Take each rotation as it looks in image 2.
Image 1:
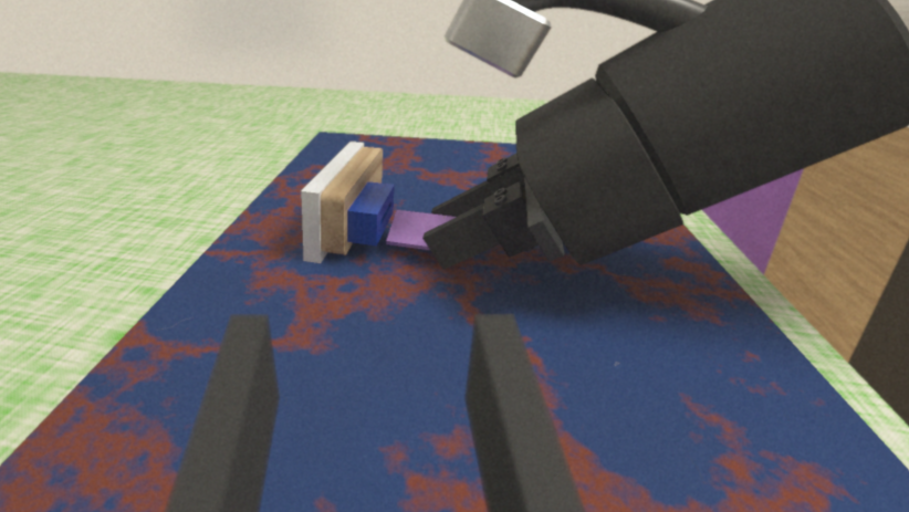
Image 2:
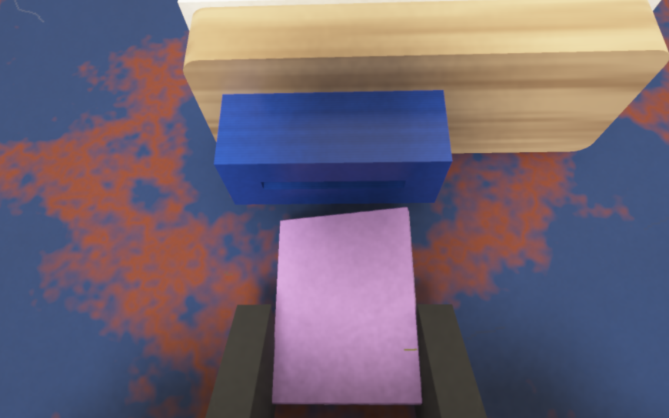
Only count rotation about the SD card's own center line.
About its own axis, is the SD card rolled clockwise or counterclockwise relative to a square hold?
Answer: Counterclockwise
